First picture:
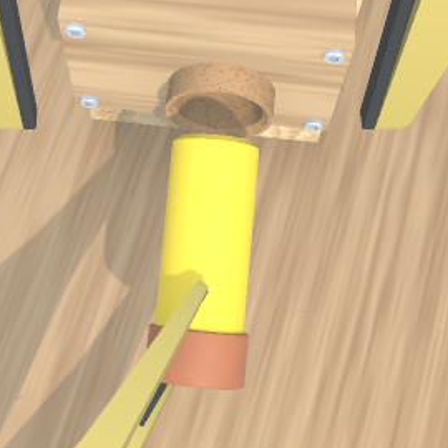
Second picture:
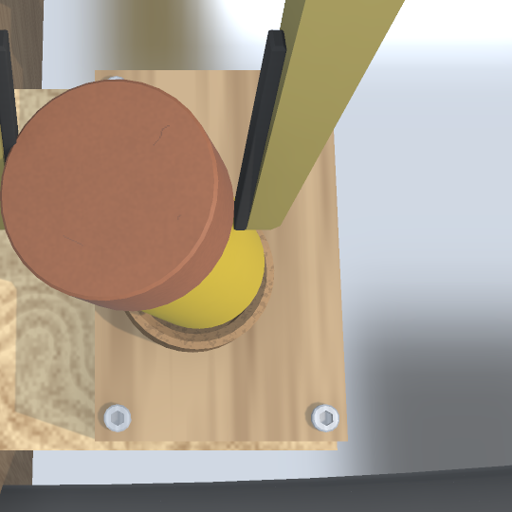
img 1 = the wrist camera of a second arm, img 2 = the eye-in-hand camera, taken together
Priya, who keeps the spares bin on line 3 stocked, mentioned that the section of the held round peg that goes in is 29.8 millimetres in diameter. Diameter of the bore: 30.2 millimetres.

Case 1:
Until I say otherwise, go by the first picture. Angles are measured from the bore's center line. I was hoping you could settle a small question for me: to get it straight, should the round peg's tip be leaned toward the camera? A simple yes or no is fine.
No
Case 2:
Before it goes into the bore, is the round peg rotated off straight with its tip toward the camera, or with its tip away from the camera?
It's rotated with its tip toward the camera.
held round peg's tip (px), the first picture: (216, 140)
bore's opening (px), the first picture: (218, 115)
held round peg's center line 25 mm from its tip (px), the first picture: (209, 213)
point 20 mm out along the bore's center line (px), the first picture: (212, 167)
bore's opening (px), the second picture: (195, 270)
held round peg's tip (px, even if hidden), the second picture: (199, 264)
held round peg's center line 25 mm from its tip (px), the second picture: (178, 247)
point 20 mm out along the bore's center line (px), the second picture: (204, 256)
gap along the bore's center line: 9.8 mm
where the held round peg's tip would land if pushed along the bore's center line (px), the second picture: (195, 270)
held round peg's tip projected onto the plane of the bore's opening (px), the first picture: (219, 115)
